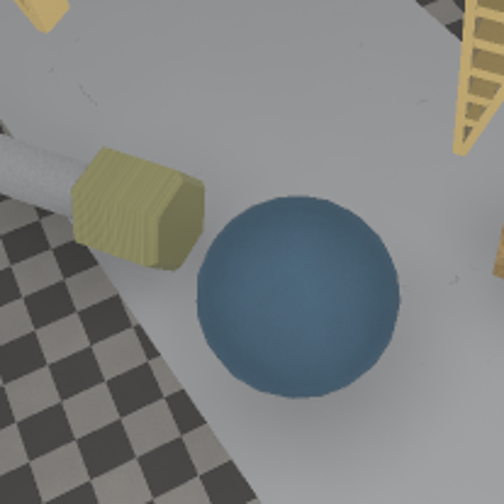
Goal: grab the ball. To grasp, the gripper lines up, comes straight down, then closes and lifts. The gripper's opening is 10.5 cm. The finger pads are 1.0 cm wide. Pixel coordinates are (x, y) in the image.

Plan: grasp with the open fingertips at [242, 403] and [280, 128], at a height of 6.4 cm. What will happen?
It slips out of the fingers as they lift.
